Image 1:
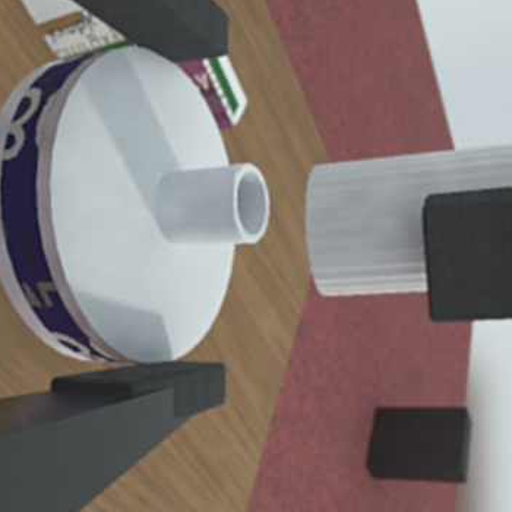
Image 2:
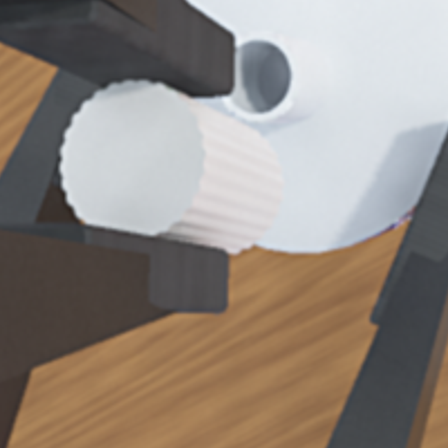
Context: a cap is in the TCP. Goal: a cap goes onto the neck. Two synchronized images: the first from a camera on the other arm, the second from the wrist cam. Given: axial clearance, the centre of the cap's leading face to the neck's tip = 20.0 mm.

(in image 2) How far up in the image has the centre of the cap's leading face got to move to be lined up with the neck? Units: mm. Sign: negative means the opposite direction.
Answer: 16.8
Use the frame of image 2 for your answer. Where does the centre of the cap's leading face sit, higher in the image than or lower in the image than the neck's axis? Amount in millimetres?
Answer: 16.8 mm lower
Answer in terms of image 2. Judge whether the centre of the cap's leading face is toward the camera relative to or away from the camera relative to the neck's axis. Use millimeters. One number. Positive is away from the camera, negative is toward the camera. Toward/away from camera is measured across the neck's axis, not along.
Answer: -1.5
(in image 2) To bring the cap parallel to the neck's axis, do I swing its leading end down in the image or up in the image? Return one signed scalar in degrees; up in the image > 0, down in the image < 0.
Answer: 10
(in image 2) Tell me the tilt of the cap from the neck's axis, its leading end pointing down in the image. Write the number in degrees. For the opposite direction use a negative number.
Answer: 10
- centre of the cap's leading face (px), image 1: x=321, y=231
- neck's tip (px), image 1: x=252, y=203
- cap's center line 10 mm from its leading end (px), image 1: x=387, y=226
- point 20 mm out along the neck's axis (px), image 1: x=355, y=196
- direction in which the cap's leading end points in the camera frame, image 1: [-0.95, 0.04, 0.32]
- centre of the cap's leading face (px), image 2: x=220, y=188
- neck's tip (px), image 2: x=257, y=77
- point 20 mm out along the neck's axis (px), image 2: x=208, y=71
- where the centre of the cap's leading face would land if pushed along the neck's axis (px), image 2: x=267, y=182
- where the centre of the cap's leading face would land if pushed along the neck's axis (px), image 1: x=209, y=236
